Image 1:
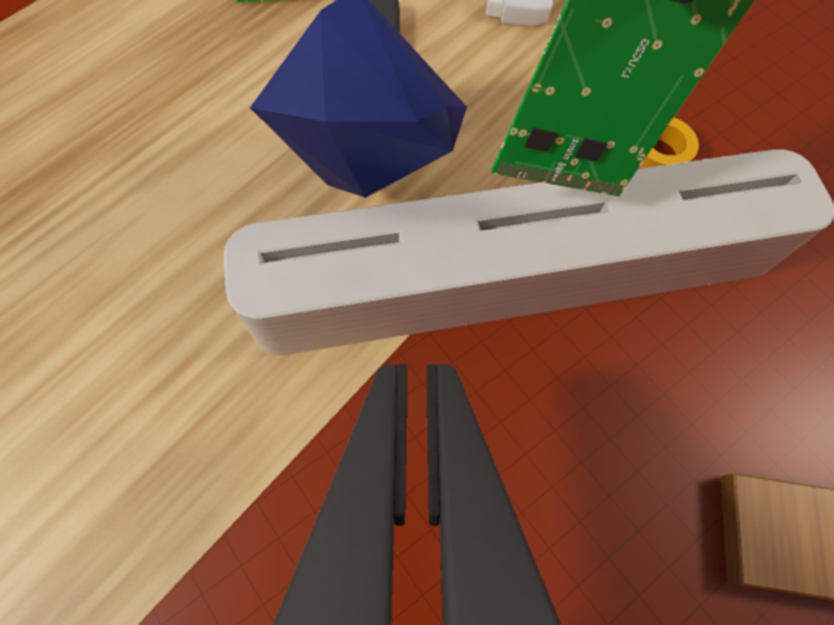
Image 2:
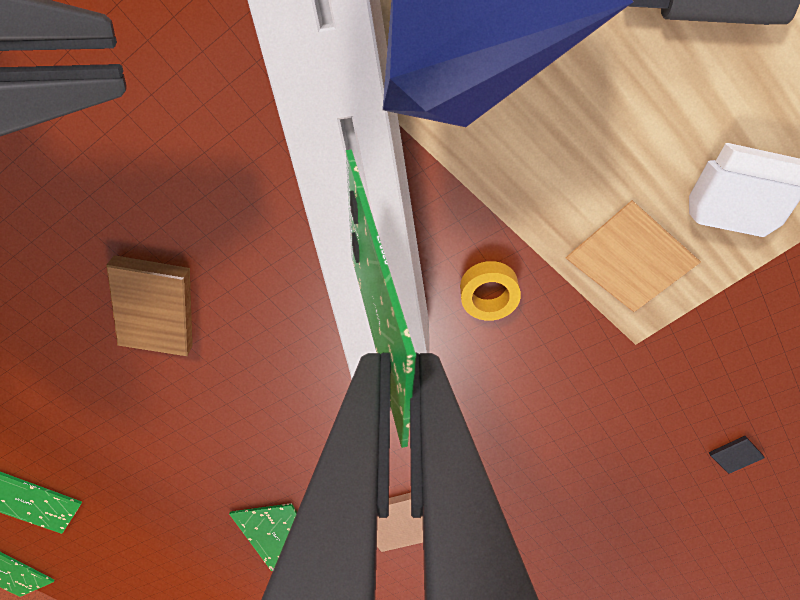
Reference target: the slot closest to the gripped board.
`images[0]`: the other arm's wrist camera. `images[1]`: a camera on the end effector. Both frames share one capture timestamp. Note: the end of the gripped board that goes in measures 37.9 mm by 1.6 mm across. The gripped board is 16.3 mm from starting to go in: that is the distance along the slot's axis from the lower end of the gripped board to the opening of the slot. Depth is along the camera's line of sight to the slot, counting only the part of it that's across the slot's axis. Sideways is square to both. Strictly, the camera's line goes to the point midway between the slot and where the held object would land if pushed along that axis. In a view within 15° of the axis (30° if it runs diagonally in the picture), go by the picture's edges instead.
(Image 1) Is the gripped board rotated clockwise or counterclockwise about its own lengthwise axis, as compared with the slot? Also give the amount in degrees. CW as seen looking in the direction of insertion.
Clockwise, 9°

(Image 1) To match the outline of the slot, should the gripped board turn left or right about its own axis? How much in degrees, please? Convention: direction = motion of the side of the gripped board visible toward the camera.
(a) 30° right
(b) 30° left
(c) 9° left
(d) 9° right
d

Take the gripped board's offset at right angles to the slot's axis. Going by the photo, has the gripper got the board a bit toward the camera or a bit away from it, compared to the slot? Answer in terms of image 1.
A bit toward the camera, 1.0 mm.

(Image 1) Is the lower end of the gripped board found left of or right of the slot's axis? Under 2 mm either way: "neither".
neither

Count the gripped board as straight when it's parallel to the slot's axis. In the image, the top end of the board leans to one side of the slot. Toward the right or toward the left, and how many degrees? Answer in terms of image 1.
Toward the right, 6°

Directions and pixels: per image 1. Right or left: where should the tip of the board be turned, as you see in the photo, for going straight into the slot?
right

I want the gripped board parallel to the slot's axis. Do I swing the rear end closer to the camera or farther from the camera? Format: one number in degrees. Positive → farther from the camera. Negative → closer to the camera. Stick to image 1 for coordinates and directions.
-20

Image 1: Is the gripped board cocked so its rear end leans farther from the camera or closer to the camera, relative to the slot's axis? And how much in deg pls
Farther, 20°
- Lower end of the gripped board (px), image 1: (556, 184)
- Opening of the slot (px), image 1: (544, 215)
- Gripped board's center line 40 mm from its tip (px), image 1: (639, 38)
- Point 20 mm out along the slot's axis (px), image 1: (563, 173)
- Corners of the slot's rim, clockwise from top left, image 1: (478, 219), (606, 201), (610, 210), (480, 230)
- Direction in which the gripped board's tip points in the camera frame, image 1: [-0.26, 0.61, 0.74]
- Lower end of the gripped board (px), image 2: (351, 207)
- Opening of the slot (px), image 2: (359, 184)
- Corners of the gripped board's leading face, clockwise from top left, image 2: (345, 149), (351, 149), (356, 254), (350, 255)
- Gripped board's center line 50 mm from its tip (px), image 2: (392, 354)
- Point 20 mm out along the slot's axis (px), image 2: (352, 216)
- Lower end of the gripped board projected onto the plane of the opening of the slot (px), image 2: (356, 181)
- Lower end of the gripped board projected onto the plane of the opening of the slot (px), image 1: (542, 217)

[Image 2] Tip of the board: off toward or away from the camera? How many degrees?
Toward, 11°

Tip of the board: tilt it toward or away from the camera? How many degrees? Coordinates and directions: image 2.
Away, 11°

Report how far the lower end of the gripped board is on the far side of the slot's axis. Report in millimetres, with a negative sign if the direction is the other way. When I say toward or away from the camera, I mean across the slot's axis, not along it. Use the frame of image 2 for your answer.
-0.7
